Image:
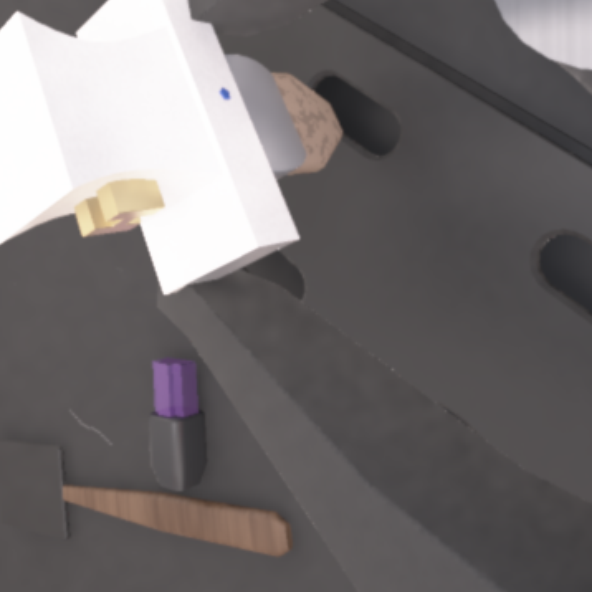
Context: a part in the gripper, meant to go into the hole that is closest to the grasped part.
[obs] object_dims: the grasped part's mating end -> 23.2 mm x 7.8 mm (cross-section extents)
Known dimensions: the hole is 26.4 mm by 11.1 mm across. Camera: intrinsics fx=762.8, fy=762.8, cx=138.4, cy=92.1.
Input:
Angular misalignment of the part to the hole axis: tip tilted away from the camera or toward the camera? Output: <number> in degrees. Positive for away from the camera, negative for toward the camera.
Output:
-2
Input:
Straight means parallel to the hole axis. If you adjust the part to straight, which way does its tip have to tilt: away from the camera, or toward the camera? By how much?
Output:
Away from the camera, 2 degrees
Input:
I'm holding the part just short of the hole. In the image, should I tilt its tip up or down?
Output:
Down
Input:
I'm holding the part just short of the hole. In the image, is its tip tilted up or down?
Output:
Up
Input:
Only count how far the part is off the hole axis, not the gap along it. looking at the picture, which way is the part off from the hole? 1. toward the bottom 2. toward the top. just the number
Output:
1
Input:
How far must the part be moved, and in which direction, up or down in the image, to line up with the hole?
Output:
2 mm up
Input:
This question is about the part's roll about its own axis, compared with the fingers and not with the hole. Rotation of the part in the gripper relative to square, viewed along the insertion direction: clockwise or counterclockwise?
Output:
Counterclockwise
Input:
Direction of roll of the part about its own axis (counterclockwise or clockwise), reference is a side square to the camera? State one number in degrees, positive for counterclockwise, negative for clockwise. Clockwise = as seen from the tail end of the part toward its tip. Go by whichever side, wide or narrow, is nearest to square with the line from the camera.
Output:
26
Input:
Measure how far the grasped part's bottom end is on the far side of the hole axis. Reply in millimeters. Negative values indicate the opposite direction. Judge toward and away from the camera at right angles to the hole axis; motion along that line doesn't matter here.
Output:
1
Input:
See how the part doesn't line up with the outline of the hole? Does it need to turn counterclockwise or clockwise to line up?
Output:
counterclockwise
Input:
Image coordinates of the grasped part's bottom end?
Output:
(330, 121)
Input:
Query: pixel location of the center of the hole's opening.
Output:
(350, 113)
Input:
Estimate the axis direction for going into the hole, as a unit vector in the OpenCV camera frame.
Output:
[0.71, 0.08, 0.70]
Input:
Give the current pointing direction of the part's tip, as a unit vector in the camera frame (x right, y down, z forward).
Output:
[0.75, 0.01, 0.67]
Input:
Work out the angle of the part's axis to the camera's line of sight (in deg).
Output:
34°
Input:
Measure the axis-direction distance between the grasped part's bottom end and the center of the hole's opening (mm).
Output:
7 mm
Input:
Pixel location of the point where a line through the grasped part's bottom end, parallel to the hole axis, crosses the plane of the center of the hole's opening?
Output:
(345, 122)
